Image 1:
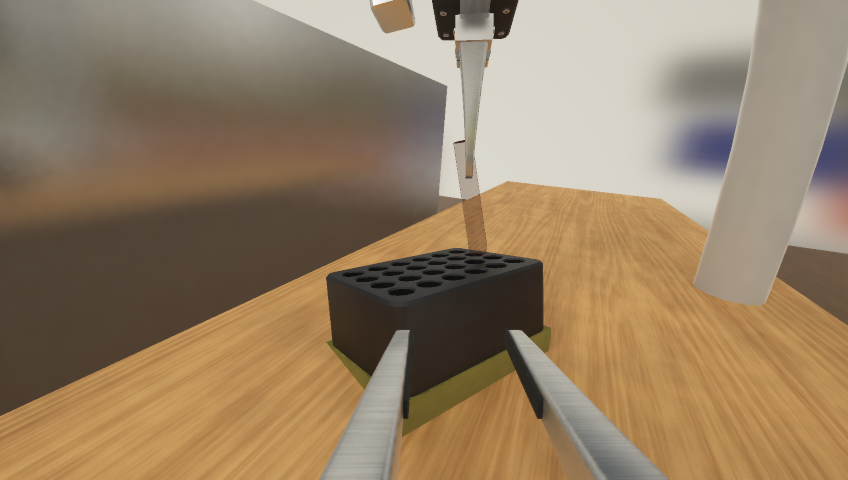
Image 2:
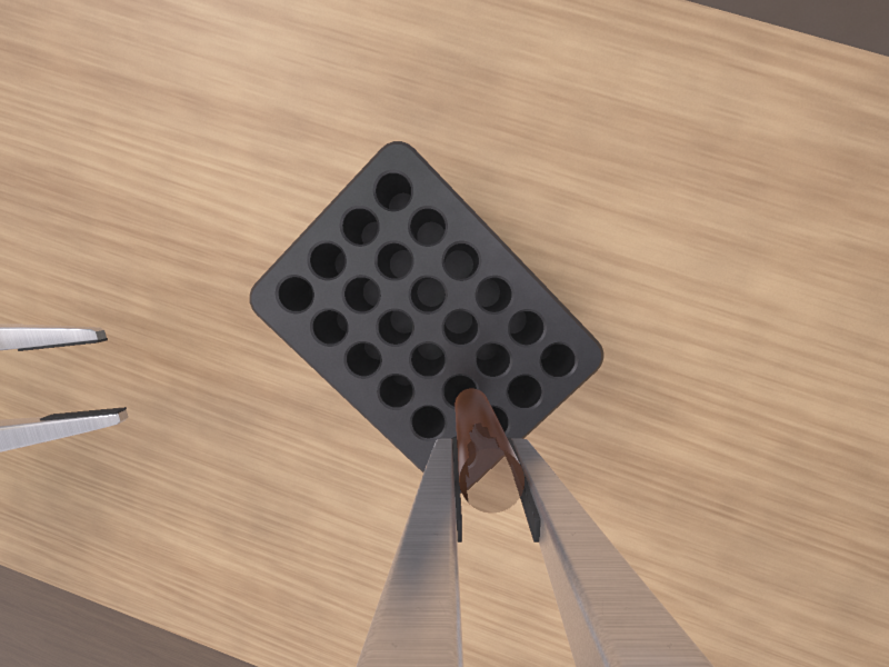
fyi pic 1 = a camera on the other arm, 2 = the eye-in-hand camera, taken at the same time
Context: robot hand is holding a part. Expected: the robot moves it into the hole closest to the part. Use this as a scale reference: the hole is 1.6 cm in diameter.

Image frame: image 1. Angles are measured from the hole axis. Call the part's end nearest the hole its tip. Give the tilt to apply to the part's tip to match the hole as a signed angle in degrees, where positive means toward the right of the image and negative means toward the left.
-6°
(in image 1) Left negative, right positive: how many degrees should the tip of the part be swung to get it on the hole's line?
-6°
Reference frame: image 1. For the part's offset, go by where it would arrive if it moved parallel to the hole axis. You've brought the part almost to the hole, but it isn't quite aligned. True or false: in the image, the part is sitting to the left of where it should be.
False
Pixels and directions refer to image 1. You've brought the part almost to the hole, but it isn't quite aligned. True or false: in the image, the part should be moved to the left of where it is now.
True
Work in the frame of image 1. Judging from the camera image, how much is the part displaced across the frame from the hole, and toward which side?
3.6 mm toward the right
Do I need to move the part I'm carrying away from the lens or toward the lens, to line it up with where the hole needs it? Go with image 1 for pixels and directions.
I need to move it toward the lens.
